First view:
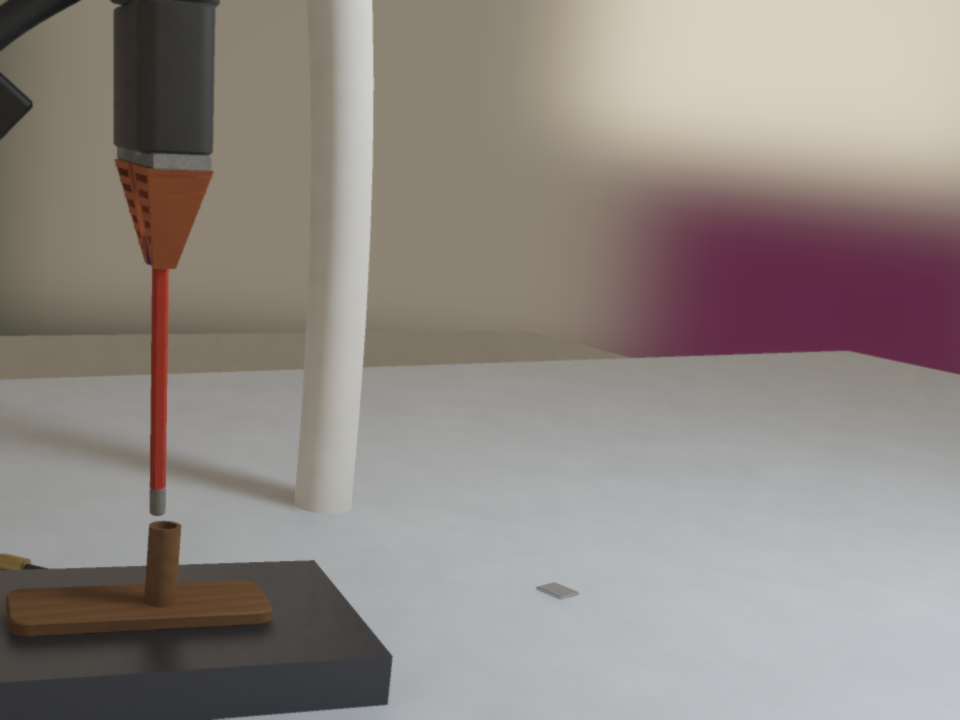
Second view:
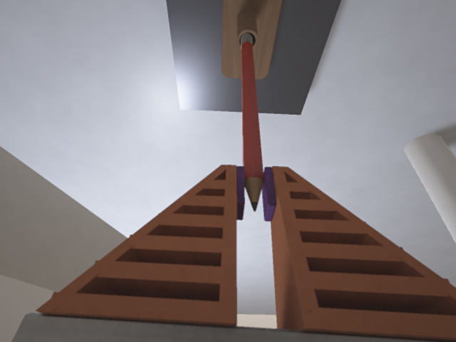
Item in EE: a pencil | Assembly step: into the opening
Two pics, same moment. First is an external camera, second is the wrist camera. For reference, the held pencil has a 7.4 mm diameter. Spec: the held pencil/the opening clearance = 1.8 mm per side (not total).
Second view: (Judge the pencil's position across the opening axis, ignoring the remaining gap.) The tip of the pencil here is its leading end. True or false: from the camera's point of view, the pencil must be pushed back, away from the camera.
True
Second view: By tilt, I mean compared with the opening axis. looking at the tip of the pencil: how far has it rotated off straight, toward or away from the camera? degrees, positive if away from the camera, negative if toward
+3°
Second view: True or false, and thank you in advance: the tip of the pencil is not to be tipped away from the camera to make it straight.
True
